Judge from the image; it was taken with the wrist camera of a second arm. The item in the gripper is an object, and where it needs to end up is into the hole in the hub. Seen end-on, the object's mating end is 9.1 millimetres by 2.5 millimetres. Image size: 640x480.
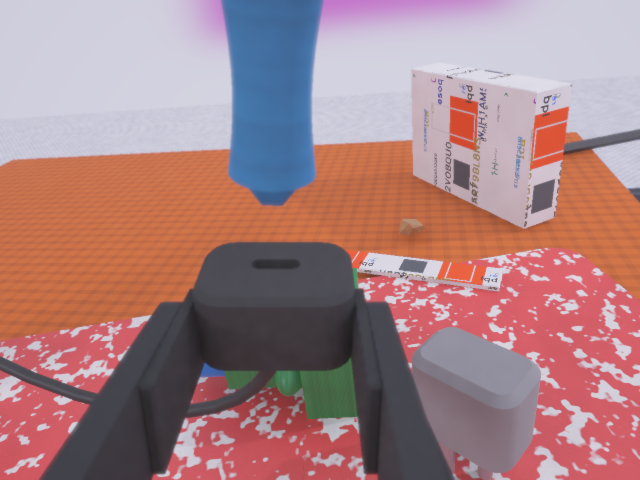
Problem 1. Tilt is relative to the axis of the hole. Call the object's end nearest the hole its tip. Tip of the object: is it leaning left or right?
Left.

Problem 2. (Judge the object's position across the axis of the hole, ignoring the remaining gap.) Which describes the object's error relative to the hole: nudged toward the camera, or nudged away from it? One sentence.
It's nudged toward the camera.

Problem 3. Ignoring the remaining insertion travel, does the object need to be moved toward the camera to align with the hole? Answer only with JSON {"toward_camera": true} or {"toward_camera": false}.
{"toward_camera": false}

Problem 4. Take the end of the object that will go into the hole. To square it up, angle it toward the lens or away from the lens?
Toward the lens
